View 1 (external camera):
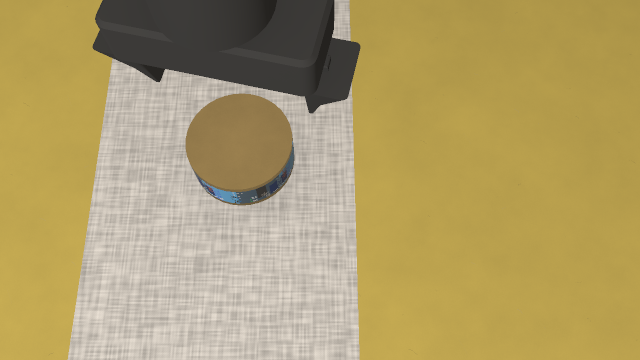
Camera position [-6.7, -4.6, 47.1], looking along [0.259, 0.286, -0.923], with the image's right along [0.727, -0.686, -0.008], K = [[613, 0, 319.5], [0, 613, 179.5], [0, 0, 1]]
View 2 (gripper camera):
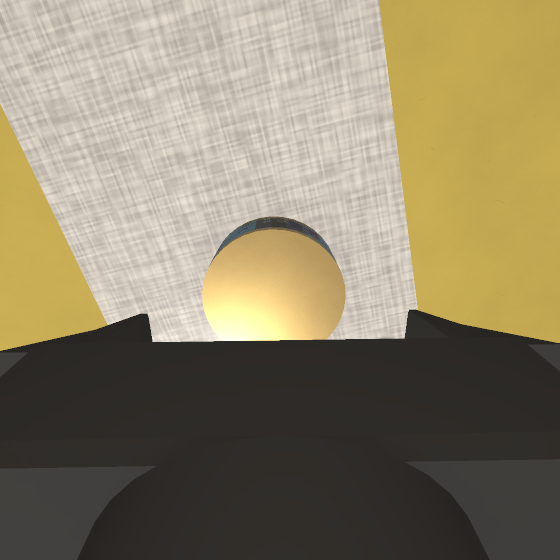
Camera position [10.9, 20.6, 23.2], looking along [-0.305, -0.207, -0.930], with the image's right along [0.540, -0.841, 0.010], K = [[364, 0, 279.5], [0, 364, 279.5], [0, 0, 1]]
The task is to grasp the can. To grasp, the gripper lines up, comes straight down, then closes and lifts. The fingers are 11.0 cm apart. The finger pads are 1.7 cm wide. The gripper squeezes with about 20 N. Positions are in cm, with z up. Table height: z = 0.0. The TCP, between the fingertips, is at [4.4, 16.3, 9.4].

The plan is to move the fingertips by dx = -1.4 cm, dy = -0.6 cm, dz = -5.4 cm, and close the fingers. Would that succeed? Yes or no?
No

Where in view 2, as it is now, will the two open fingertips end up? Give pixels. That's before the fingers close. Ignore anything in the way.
[178, 307] and [367, 304]

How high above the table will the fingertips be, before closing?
4.0 cm
